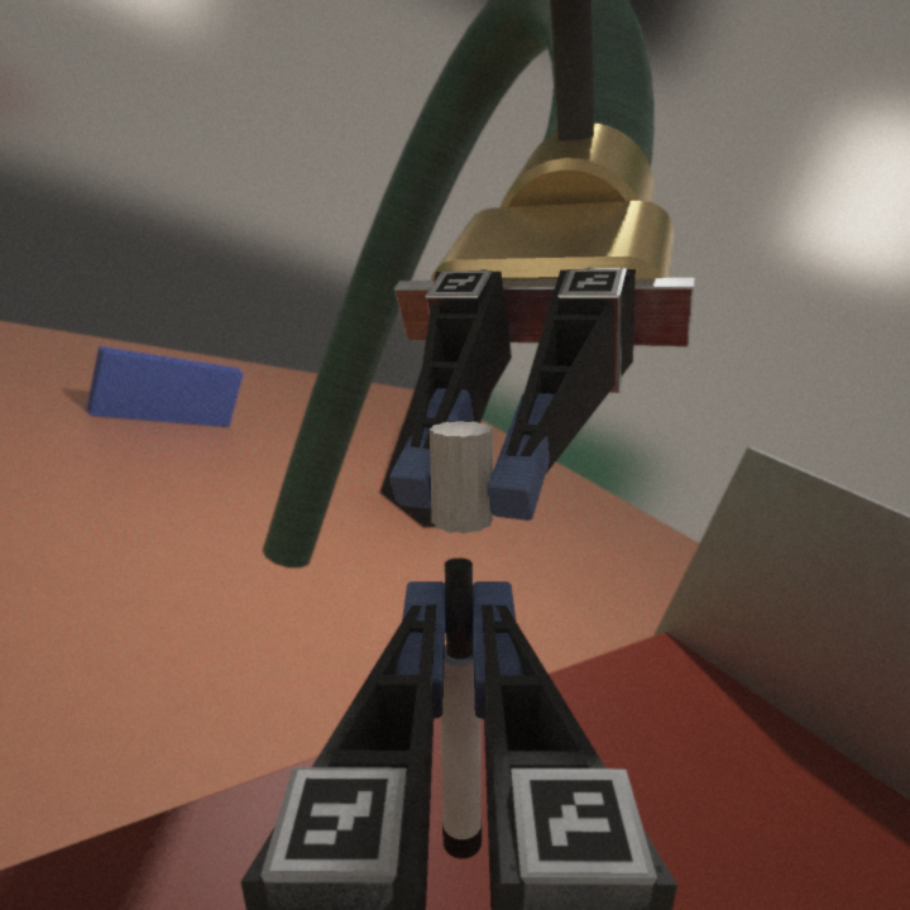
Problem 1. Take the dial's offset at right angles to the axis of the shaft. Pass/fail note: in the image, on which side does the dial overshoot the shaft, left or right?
Right

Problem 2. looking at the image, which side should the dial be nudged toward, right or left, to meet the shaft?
left

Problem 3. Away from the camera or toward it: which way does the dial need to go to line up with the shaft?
toward

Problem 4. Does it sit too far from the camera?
Yes.

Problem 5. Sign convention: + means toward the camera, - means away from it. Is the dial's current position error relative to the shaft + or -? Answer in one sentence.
The error is -.
